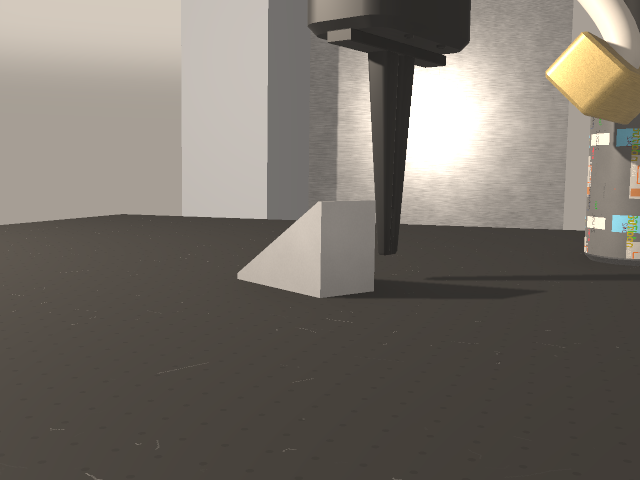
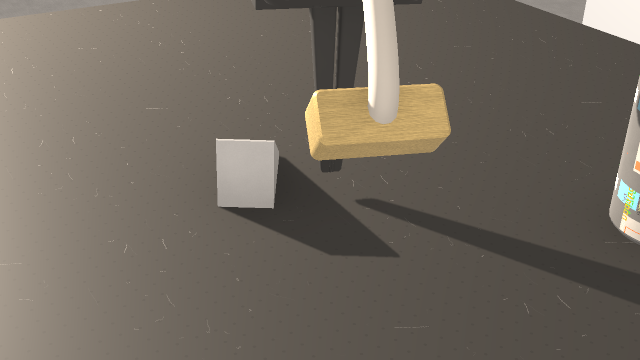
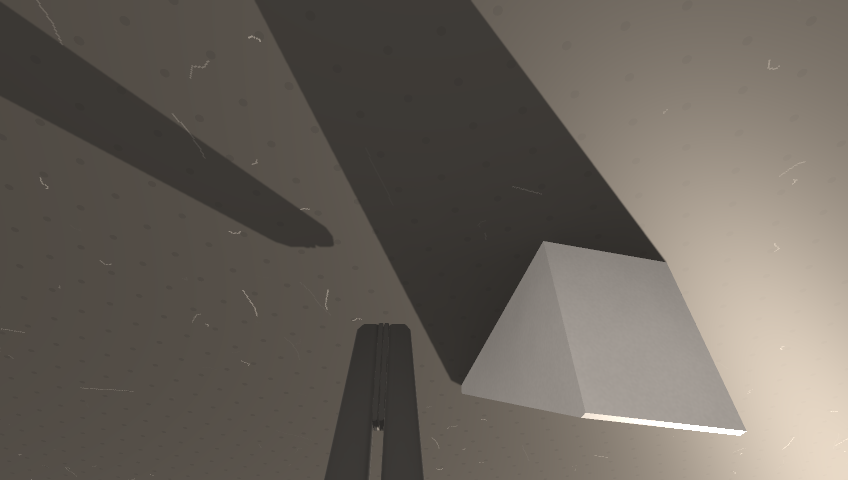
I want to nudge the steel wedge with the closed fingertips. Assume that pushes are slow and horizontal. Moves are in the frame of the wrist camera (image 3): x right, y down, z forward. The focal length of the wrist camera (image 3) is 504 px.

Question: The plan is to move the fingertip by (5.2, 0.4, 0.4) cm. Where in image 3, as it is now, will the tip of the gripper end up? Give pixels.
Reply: (585, 341)

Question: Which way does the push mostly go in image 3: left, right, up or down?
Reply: right

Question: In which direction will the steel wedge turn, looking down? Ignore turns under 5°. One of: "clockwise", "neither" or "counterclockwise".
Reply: clockwise
